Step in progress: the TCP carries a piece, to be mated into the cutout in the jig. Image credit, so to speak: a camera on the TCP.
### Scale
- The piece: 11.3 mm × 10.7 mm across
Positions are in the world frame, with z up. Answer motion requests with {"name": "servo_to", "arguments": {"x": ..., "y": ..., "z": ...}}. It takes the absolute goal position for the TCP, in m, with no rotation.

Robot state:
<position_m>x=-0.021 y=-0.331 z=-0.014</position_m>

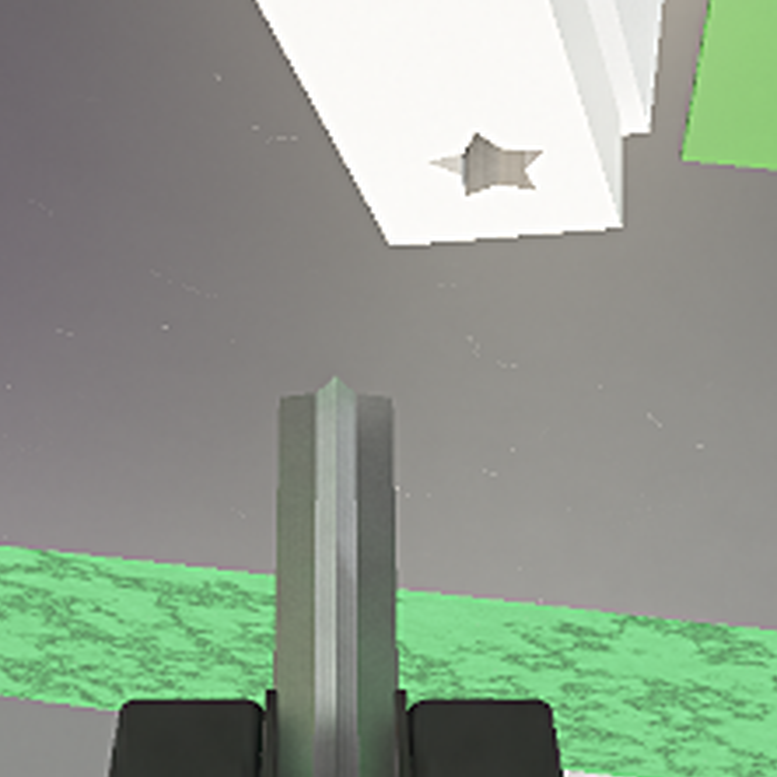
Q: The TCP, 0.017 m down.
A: {"name": "servo_to", "arguments": {"x": -0.021, "y": -0.331, "z": -0.031}}
